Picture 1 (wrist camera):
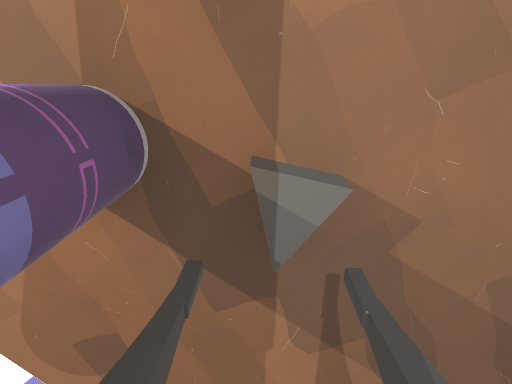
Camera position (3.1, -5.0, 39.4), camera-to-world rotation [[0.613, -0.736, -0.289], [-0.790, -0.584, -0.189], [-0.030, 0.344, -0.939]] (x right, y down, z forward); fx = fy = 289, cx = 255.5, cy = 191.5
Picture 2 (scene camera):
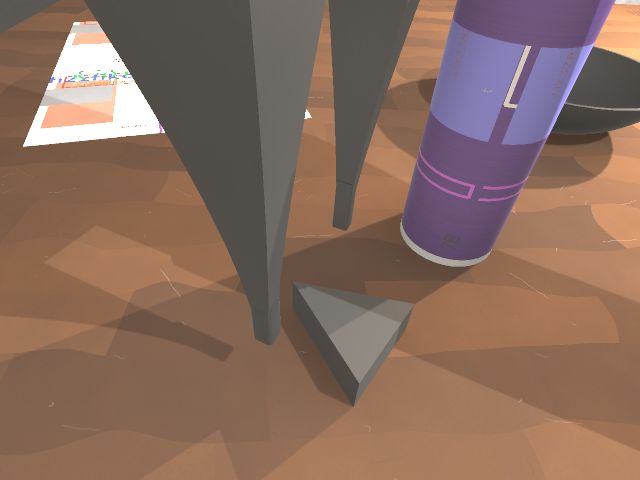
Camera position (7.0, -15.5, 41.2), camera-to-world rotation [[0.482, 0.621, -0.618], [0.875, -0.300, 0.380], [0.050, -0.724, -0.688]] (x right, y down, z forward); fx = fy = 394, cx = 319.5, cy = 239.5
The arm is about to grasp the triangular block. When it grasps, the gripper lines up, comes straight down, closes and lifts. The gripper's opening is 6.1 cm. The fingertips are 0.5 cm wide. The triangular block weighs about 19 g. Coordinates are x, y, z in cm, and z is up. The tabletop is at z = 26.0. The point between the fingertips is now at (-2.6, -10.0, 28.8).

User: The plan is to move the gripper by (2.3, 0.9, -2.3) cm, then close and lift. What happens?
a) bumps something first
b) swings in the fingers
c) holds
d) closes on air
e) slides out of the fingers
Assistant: c
